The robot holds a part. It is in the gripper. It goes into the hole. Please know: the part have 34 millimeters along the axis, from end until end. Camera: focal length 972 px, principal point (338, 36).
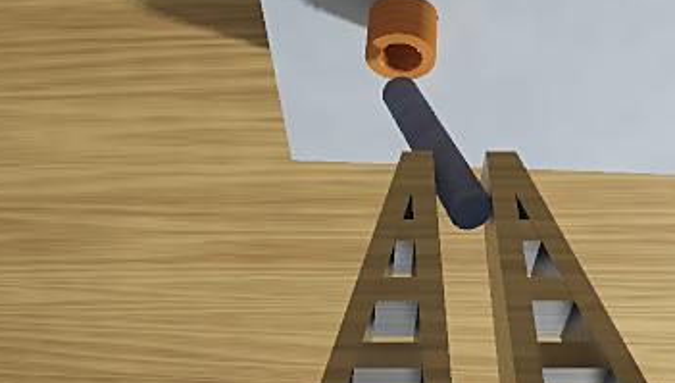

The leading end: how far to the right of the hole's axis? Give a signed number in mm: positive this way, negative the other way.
0.2
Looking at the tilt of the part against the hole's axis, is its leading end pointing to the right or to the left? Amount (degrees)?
17° left
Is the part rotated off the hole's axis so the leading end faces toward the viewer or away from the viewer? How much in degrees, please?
26° away
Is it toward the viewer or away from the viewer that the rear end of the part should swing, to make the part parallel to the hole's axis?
away
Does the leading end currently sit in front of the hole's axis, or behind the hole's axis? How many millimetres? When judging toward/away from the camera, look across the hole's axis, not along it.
2.7 mm behind
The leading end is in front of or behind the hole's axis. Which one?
behind
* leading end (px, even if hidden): (399, 91)
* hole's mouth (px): (400, 57)
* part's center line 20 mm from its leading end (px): (437, 155)
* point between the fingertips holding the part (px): (456, 167)
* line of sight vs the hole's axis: 49°
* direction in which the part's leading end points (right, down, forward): [-0.21, -0.39, 0.90]
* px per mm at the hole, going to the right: 6.4
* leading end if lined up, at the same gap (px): (398, 80)
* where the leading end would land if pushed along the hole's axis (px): (400, 68)
